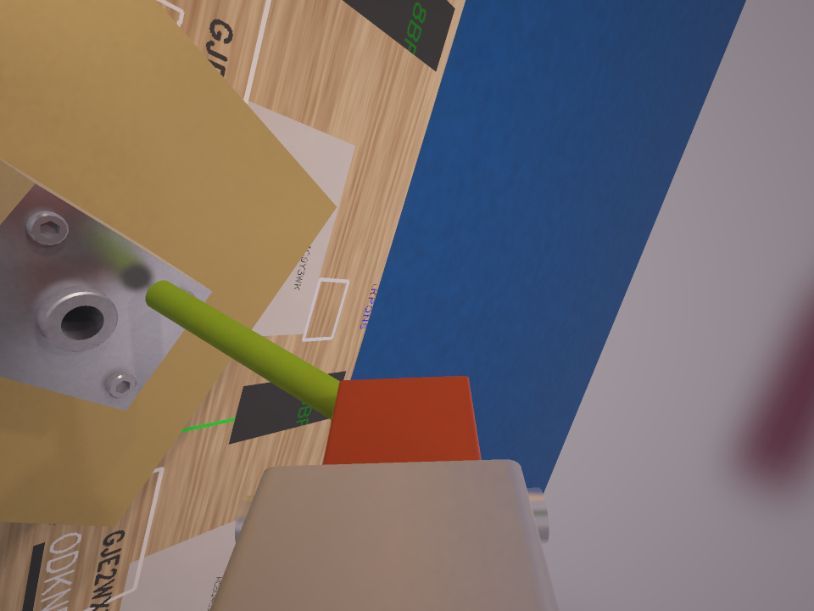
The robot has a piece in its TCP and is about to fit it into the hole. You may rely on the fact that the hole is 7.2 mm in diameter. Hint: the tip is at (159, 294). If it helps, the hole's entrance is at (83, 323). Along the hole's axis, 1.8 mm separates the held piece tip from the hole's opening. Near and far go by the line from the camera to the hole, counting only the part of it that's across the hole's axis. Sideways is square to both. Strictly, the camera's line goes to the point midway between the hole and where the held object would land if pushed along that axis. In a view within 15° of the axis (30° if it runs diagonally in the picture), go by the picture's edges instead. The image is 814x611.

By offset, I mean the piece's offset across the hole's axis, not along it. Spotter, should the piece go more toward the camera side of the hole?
Yes
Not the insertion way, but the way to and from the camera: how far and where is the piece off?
5.1 mm too far from the camera
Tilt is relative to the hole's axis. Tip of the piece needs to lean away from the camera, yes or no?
Yes
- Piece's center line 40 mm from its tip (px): (307, 383)
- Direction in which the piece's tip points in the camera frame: [-0.85, -0.41, 0.34]
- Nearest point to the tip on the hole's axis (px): (86, 326)
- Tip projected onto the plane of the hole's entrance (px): (155, 291)
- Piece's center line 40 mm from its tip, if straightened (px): (273, 379)
